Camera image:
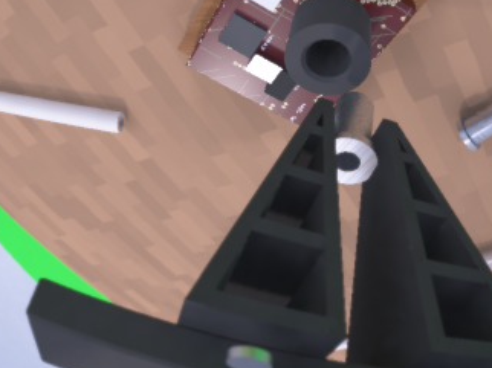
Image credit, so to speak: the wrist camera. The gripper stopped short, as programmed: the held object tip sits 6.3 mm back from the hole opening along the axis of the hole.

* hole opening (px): (327,61)
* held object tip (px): (354,108)
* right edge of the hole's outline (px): (350,62)
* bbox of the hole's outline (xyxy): [304, 41, 350, 79]
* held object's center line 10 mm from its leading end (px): (350,134)
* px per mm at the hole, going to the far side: 3.5
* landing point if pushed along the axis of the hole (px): (354,91)
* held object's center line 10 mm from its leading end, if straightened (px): (353,136)

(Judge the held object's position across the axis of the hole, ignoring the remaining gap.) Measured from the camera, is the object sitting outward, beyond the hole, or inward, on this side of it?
Outward

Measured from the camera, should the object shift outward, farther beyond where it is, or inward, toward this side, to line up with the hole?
Inward

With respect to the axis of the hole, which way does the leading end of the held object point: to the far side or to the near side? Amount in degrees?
4.1 deg to the far side

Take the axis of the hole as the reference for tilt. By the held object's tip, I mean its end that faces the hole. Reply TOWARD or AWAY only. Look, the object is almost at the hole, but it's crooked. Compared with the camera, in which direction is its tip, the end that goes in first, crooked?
AWAY

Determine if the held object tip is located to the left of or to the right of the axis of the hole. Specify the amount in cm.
0.70 cm right

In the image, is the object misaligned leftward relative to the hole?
No
